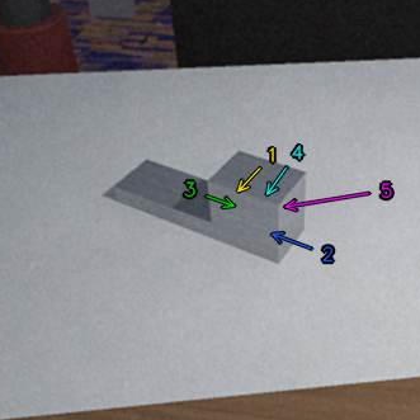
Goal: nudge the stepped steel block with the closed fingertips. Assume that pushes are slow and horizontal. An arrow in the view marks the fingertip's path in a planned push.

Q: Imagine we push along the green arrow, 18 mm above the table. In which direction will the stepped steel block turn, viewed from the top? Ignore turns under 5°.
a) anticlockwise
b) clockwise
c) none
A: c

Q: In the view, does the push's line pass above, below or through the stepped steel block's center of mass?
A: Through it

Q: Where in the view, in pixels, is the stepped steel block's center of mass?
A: (231, 203)

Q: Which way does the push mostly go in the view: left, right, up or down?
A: right
